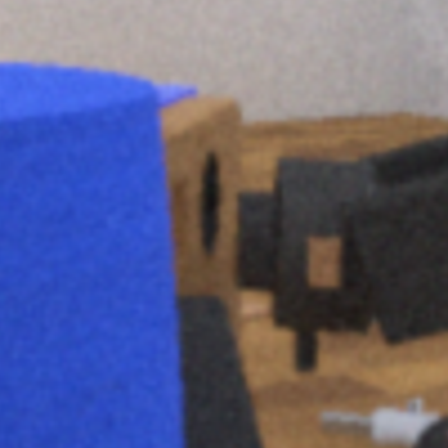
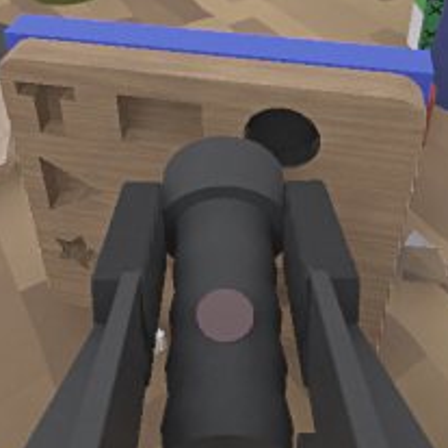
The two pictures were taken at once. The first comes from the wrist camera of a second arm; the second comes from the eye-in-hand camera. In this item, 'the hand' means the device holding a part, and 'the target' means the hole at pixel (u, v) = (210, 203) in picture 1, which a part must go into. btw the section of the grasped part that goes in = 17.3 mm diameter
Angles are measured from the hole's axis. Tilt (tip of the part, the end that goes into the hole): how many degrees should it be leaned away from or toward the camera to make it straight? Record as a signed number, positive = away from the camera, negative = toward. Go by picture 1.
12°
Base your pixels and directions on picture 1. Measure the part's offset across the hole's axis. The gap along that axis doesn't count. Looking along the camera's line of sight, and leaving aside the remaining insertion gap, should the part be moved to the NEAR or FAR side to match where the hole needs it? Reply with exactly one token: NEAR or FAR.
FAR
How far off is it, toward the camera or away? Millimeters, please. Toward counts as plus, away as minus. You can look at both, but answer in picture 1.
+13 mm
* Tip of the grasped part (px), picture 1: (237, 240)
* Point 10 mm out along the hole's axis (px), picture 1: (265, 206)
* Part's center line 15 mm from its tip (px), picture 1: (325, 245)
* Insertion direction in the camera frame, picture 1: [-0.94, 0.00, 0.33]
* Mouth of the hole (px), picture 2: (281, 138)
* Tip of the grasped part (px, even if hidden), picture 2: (222, 162)
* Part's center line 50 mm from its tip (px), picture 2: (225, 359)
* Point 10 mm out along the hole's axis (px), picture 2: (276, 165)
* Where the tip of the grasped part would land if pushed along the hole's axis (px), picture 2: (228, 143)
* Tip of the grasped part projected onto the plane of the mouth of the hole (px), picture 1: (195, 237)
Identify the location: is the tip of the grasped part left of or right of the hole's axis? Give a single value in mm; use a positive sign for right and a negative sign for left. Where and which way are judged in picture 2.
-13
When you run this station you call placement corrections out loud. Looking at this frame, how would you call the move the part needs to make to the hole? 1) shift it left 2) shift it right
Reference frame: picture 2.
2
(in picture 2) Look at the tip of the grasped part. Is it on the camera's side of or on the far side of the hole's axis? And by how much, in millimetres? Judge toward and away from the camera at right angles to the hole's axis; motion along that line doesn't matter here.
Far side, 6 mm
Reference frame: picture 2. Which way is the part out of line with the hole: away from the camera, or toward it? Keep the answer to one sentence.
It is out of line away from the camera.
